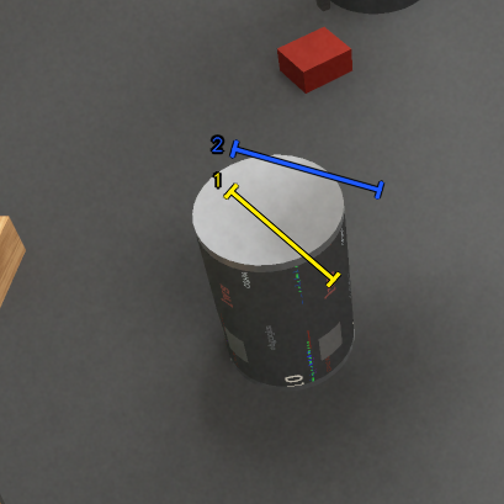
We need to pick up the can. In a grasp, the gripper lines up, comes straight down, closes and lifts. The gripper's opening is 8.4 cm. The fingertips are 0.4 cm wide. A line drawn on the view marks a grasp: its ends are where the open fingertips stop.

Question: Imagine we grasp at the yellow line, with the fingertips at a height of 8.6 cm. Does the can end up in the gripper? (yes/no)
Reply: yes
